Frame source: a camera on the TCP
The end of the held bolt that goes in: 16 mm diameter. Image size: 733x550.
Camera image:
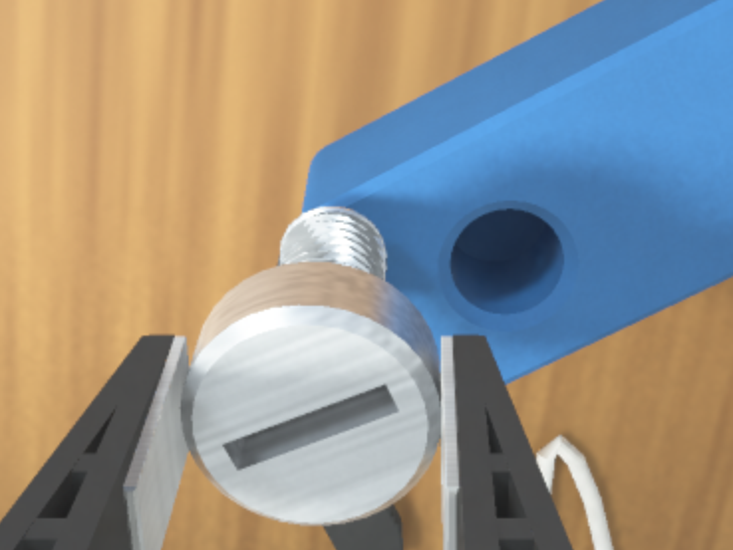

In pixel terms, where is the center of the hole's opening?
(508, 267)
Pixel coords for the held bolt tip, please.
(334, 253)
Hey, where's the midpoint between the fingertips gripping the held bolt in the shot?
(315, 382)
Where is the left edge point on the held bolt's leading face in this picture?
(285, 256)
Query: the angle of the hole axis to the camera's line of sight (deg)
23°
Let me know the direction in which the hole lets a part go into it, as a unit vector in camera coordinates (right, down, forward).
[-0.03, -0.42, 0.91]
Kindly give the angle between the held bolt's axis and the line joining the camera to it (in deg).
26°
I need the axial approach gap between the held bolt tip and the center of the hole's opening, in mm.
4 mm
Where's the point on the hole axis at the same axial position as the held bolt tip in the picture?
(510, 276)
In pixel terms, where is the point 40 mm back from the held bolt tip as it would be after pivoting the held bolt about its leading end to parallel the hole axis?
(322, 376)
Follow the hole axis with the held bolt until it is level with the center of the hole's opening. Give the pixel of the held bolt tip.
(334, 244)
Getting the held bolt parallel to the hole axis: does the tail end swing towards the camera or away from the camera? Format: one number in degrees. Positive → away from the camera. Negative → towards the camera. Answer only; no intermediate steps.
-4
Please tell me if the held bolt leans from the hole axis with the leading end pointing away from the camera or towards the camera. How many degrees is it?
towards, 4°
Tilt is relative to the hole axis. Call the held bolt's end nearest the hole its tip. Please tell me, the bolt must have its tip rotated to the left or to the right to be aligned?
To the left.
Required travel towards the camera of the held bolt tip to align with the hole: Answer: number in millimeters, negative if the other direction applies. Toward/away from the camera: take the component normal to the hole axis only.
-6
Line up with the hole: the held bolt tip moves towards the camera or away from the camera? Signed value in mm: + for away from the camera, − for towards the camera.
+6
